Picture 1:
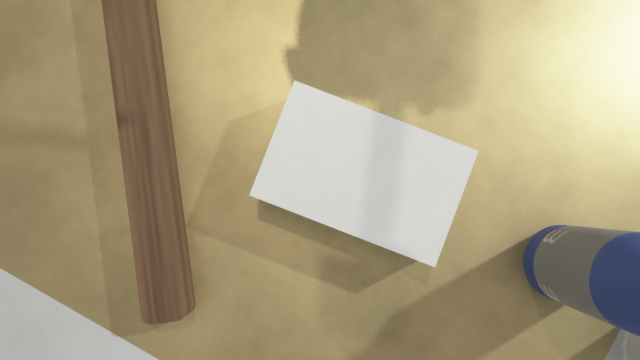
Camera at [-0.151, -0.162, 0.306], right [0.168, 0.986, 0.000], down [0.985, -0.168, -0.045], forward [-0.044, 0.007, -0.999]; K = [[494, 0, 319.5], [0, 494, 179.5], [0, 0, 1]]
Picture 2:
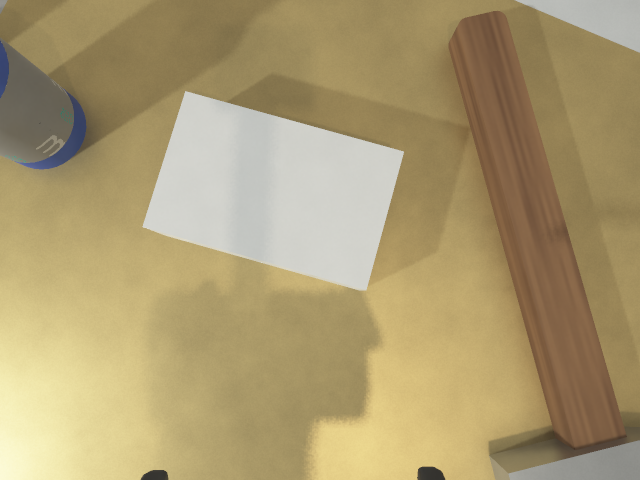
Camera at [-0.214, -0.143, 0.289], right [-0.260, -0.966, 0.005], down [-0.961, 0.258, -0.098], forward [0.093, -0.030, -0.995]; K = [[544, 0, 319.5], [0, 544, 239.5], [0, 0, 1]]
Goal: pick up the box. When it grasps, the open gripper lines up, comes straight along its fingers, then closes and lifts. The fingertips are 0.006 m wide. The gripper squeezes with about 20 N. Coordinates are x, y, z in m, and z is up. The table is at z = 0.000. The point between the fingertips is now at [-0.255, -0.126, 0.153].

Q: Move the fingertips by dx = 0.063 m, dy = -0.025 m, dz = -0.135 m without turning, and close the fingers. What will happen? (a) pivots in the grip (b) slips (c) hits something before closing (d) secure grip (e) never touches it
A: c
